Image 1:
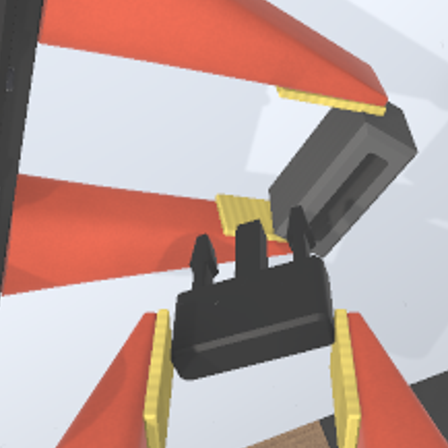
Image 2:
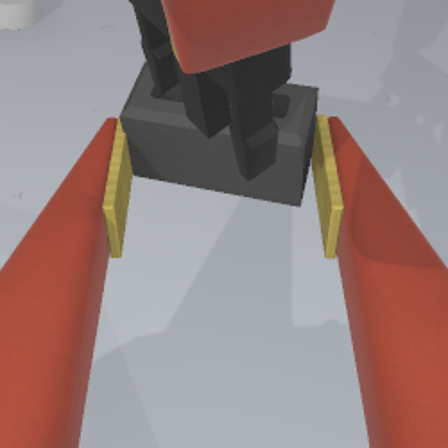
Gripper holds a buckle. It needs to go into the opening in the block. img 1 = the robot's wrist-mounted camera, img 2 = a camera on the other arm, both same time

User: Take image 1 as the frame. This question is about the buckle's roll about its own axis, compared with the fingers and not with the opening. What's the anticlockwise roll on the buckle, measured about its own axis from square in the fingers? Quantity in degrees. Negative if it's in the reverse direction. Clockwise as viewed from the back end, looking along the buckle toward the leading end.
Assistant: 19
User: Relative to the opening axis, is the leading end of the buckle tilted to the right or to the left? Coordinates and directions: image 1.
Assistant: Right
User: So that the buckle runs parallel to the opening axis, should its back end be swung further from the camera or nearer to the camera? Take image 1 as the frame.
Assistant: Further
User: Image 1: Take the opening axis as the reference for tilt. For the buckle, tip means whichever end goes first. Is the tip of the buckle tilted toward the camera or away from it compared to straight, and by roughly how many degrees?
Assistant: Away from the camera, 5°
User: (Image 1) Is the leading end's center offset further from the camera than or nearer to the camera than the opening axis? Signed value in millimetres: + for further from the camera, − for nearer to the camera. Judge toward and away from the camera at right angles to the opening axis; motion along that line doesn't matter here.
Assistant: -13
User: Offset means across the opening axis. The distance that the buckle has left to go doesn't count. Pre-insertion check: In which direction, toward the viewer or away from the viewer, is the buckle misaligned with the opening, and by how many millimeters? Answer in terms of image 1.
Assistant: Toward the viewer, 13 mm
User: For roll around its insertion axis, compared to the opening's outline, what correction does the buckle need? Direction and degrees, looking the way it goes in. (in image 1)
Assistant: Counterclockwise 38°
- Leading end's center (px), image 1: (251, 230)
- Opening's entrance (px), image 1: (343, 199)
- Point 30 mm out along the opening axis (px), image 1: (360, 272)
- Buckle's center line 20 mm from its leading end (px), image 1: (251, 281)
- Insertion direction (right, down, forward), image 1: [-0.02, -0.70, 0.71]
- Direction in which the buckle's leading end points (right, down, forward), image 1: [0.03, -0.65, 0.76]
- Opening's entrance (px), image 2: (219, 96)
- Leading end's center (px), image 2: (212, 120)
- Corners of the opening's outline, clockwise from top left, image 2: (158, 75), (291, 96), (285, 119), (149, 97)
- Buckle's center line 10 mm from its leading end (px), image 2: (205, 82)
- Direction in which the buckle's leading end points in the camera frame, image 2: [0.12, 0.59, 0.80]
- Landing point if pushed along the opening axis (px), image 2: (218, 201)
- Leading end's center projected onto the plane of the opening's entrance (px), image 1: (246, 175)
